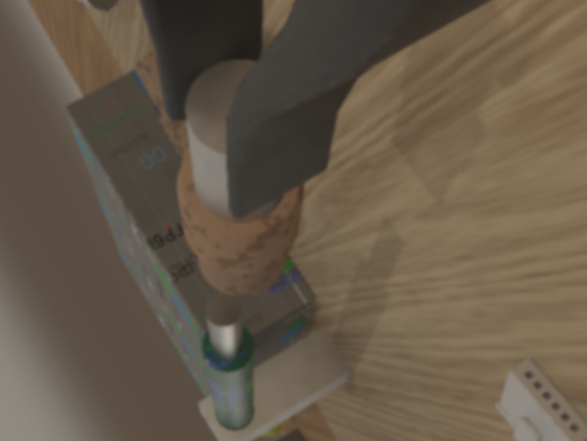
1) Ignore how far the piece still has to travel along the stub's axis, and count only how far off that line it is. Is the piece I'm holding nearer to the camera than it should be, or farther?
It's farther than it should be.
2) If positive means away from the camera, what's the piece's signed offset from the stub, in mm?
+2 mm
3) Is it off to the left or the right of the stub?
right
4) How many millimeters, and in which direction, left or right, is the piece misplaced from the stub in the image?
4 mm, right
